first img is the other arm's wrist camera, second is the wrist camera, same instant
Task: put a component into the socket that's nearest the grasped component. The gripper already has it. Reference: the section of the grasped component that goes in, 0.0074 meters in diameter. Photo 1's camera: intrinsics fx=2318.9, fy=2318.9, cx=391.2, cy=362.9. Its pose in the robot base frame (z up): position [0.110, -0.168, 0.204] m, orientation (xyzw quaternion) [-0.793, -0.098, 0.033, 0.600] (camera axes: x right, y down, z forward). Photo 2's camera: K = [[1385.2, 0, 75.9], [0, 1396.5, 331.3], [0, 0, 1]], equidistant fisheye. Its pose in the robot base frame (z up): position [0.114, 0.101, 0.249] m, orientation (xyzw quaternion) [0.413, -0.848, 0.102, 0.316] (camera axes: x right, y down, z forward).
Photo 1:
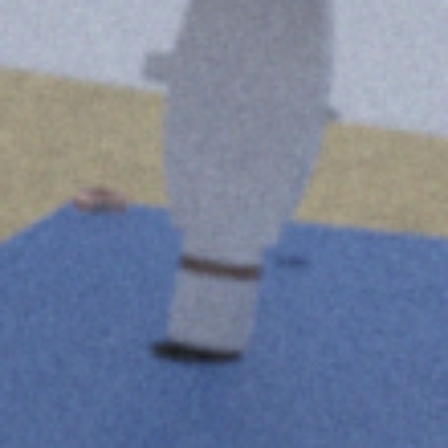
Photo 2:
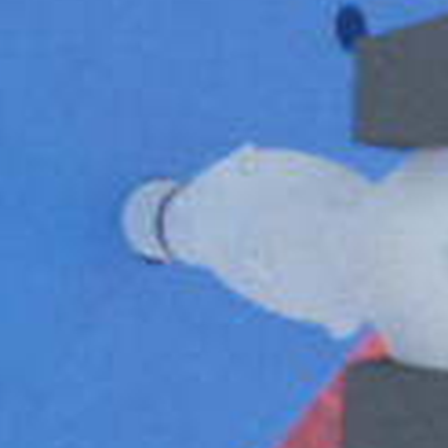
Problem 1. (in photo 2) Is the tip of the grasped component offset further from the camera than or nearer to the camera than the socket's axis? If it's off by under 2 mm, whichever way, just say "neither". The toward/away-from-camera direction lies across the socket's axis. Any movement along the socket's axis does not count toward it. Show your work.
Photo 2: tip at (153, 218), socket at (157, 220)
Photo 1: tip at (207, 342), socket at (196, 351)
Let g be the gap along the axis, d the offset away from photo 2's camera, and s the offset downward in photo 2
s ≈ -0.1 mm
In photo 2 it looks -0.4 mm out along the axis: 0.67 g + 0.75 d = -0.4
In photo 1 it looks 0.9 mm out along the axis: 0.96 g - 0.16 d + 0.22 s = 0.9
Solving: g = 0.8 mm, d = -1.2 mm
Answer: neither

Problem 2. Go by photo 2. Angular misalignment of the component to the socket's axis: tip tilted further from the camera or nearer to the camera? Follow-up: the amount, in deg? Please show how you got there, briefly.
If it were straight, the component would be seen about 42° from end-on
It's seen about 31° from end-on
Its rear end leans 42 - 31 = 11° nearer to the camera, so its tip points further from the camera
Answer: 11 degrees further

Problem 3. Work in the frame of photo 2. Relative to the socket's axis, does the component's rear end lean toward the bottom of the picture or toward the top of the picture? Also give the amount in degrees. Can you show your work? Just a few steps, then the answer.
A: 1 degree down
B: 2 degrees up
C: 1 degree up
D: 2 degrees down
Tip at (153, 218)
30 mm back along its center line: (344, 243)
If it were straight, that would be at (390, 230)
The difference has a component of 15.6 px toward the bottom of the picture
At about 12.2 px/mm, that's 15.6 / 12.2 = 1.3 mm
Its rear end leans asin(1.3 / 30) = 2° that way, so its tip points toward the top of the picture
Answer: D

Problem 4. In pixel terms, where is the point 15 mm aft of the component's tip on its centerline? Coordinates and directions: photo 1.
(234, 180)

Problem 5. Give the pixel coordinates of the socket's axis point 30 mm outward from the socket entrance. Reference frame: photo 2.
(391, 231)

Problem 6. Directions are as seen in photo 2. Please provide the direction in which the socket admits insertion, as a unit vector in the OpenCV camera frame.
[-0.62, -0.09, 0.78]

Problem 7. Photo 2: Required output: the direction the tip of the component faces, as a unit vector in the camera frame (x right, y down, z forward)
[-0.47, -0.13, 0.87]

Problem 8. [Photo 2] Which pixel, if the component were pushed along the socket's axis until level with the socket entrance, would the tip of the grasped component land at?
(148, 218)

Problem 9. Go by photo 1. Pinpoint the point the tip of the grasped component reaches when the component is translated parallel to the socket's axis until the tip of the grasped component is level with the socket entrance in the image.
(207, 349)

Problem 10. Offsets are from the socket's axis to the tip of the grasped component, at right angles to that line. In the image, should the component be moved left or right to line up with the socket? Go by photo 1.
Left

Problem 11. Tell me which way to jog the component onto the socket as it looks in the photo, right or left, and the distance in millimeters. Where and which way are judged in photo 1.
Left, 1.0 millimeters
